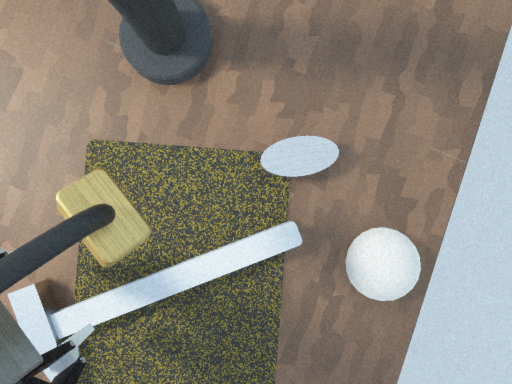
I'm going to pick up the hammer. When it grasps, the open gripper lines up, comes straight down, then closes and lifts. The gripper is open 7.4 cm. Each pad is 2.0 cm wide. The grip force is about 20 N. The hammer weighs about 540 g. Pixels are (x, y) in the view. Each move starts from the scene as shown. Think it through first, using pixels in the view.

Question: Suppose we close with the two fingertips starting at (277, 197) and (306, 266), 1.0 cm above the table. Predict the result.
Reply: Way in: clear.
The fingers overlap it by 1.0 cm from their tips.
Width at the pads: 2.4 cm
Once gripped, the pads press on it head-on.
Weight: about 540 g
Center of mass: (62, 319), 23.9 cm horizontally from the middle of where it's gripped
That's more twist than the pads can resist.
Answer: It swings in the fingers, since they grip too far from its center of mass.

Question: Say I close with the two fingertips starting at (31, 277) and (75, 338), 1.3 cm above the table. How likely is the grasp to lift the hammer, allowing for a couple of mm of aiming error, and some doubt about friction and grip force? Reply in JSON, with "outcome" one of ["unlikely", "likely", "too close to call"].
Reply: Way in: clear.
The fingers overlap it by 1.4 cm from their tips.
Width at the pads: 6.4 cm
Once gripped, the pads press on it about 15° from head-on.
Weight: about 540 g
Center of mass: (62, 319), 1.5 cm horizontally from the middle of where it's gripped
The pads can hold that.
Answer: {"outcome": "likely"}
